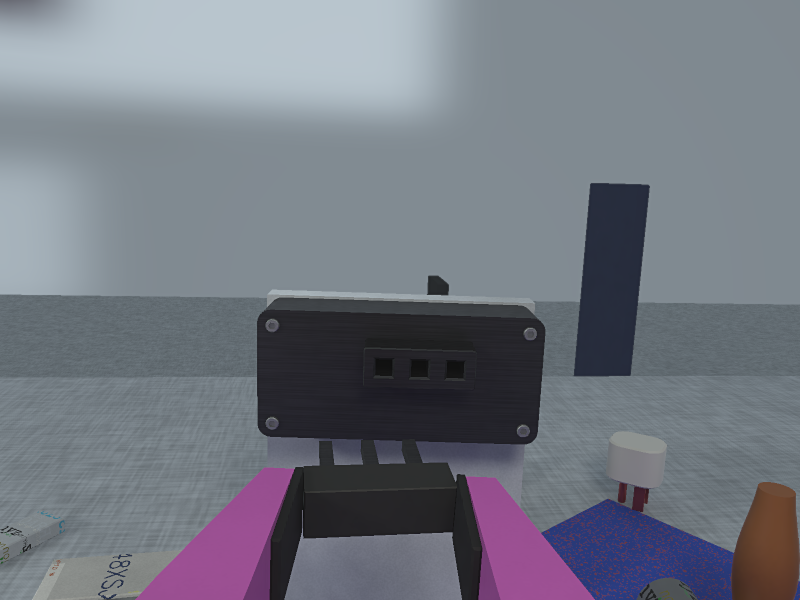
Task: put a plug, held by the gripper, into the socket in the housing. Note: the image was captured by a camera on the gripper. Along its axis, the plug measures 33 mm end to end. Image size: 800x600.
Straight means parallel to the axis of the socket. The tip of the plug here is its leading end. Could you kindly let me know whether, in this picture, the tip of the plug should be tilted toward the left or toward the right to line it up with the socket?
The tip should be tilted toward the right.
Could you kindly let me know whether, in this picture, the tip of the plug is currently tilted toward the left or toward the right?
The tip is tilted toward the left.
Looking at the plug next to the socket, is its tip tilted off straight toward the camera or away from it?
Its tip is tilted off toward the camera.
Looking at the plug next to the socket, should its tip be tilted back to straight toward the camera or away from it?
Its tip should be tilted back away from the camera.
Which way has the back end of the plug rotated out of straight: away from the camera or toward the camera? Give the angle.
Away from the camera, 7°
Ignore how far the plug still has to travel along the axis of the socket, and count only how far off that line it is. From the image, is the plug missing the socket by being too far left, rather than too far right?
Yes
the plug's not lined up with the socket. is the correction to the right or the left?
to the right
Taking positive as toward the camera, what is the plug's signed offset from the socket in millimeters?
-13.0 mm
